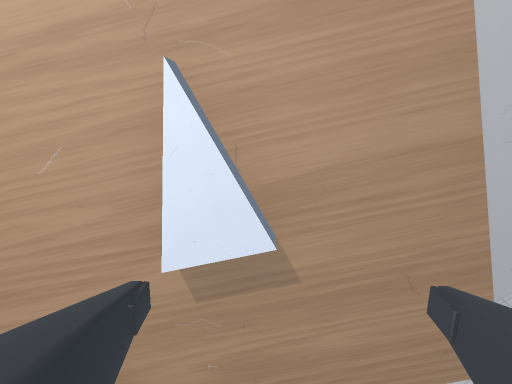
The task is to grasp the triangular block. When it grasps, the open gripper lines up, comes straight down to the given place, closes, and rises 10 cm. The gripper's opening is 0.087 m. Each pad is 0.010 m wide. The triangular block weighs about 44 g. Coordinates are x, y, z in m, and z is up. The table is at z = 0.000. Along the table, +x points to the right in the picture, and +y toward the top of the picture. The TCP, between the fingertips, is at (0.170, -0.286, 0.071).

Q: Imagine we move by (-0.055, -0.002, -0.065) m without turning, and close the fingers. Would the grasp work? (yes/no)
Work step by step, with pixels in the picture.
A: Open fingertips: (80, 229) and (255, 232)
Their height above the table: 0.007 m
Way in: a finger hits the triangular block at (258, 232).
Answer: no

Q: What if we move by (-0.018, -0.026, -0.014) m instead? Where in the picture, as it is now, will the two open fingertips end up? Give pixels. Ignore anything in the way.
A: (118, 337) and (353, 341)
